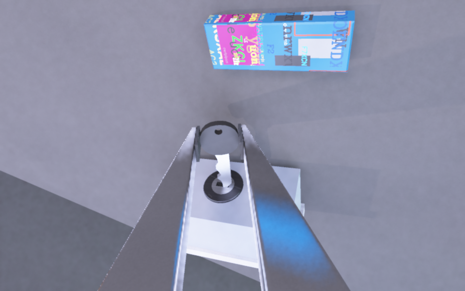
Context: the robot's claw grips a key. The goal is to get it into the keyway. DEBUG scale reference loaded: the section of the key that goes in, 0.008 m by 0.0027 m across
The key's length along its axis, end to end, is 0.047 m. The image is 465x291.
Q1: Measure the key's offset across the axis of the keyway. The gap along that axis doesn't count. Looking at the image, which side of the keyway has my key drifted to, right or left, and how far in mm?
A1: Right, 1.1 mm

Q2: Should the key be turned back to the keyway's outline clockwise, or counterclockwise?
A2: clockwise

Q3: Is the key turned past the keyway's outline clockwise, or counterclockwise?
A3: counterclockwise

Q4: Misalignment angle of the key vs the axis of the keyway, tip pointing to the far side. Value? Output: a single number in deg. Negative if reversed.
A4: -3

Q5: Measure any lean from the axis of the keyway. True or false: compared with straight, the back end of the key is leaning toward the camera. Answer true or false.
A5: false

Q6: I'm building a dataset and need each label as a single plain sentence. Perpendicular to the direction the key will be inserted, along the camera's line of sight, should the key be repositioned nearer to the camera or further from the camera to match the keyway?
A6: It should be repositioned further from the camera.

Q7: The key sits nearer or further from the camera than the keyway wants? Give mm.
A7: Nearer, 1.3 mm.

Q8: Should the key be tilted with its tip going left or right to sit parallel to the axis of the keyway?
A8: right

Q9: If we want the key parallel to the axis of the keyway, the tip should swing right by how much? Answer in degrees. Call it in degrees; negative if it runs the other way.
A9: 7

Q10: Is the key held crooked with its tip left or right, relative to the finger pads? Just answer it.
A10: right

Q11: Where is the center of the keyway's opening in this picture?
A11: (223, 184)

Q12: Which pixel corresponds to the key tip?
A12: (225, 185)

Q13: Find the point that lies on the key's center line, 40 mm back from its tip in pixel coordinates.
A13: (218, 133)

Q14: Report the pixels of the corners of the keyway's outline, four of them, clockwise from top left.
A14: (217, 181), (230, 183), (228, 187), (215, 185)

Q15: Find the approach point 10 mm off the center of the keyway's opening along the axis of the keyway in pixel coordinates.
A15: (219, 174)

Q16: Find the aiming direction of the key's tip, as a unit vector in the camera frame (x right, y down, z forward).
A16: [0.07, 0.75, 0.65]

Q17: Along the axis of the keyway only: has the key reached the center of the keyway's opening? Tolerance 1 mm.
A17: yes

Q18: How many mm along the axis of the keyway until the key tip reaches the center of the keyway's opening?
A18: 0.3 mm

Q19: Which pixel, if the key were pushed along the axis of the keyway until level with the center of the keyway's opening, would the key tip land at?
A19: (225, 185)

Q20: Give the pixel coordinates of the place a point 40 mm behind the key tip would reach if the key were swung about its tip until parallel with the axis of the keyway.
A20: (210, 138)

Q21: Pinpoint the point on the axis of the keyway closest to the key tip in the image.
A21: (222, 184)
